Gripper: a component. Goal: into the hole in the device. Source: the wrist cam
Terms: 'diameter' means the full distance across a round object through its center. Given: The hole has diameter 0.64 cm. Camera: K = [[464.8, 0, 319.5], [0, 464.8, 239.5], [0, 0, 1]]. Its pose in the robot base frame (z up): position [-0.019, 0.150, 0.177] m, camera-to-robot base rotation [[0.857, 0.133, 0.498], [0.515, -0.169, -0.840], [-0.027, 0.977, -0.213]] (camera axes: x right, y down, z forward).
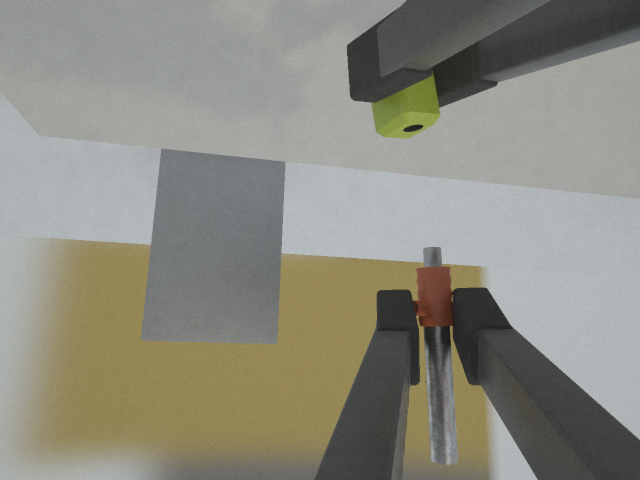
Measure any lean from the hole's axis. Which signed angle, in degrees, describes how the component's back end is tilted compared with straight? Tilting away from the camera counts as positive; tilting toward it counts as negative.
-4°
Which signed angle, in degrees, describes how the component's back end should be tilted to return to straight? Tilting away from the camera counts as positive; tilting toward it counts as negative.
+4°
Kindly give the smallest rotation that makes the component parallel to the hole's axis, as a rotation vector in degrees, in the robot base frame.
[-2, 7, 0]
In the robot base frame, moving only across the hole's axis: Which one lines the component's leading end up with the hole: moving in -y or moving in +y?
+y
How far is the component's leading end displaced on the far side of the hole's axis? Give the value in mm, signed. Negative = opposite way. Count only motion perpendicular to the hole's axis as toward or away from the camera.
3.9
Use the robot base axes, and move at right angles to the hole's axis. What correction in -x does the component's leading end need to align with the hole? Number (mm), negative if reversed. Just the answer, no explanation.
2.5
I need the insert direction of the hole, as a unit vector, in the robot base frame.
[-0.19, 0.00, -0.98]
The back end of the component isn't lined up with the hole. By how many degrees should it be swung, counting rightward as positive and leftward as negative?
+6°
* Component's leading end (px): (432, 248)
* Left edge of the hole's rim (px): (403, 130)
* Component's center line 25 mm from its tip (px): (436, 325)
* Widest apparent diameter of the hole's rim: 20 px
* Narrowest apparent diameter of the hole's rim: 6 px
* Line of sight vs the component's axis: 83°
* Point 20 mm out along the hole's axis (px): (423, 187)
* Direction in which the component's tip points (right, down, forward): [-0.02, -0.99, 0.15]
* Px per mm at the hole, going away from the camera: 1.0
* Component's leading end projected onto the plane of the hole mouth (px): (412, 132)
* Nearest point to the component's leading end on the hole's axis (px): (433, 247)
